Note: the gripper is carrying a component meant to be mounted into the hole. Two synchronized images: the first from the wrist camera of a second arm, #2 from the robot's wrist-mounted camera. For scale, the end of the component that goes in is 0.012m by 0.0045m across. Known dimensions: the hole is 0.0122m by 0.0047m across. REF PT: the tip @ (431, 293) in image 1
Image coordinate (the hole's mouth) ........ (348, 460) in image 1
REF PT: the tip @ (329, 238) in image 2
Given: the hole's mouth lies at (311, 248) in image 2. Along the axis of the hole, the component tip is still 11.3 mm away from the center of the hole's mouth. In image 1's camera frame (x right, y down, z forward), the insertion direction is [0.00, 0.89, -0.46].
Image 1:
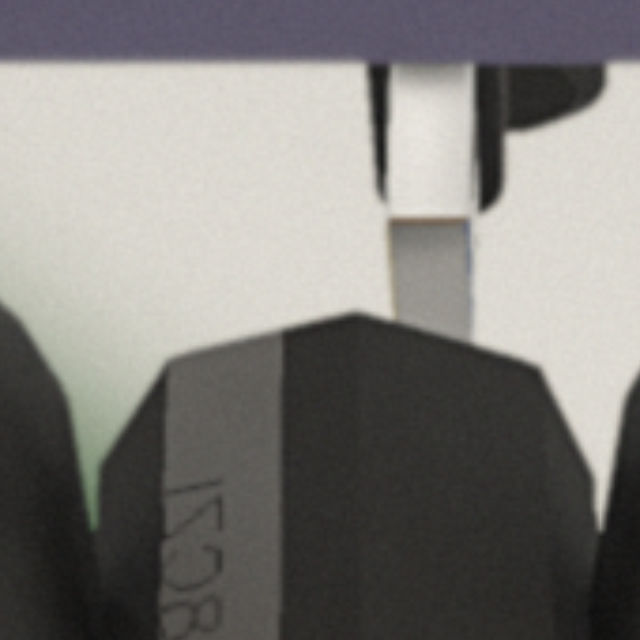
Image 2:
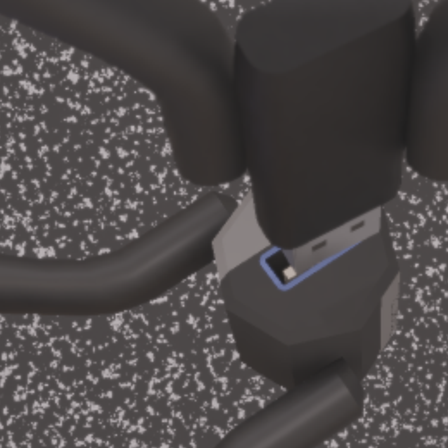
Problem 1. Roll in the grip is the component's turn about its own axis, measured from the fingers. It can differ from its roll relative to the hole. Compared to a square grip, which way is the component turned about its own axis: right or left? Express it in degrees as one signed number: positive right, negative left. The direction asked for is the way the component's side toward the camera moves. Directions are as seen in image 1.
28
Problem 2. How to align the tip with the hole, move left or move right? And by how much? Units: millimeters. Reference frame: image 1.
left, 4.6 mm
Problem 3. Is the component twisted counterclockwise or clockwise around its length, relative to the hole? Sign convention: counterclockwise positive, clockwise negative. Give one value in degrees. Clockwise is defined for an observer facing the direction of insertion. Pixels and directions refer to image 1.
-6
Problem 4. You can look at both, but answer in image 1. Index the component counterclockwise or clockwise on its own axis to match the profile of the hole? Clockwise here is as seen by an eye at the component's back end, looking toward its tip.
counterclockwise
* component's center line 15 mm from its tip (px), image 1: (437, 85)
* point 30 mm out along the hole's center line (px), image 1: (346, 32)
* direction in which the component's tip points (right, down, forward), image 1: [-0.03, 0.89, -0.46]
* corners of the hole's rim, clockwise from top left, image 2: (263, 259), (338, 211), (358, 237), (283, 286)
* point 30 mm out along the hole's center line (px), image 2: (300, 141)
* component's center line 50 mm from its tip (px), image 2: (324, 25)
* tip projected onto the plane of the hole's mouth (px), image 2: (332, 273)
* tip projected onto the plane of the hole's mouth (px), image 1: (435, 464)
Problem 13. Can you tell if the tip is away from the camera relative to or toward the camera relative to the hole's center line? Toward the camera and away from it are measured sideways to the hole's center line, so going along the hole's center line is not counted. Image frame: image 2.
toward
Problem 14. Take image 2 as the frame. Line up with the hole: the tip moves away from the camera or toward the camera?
away
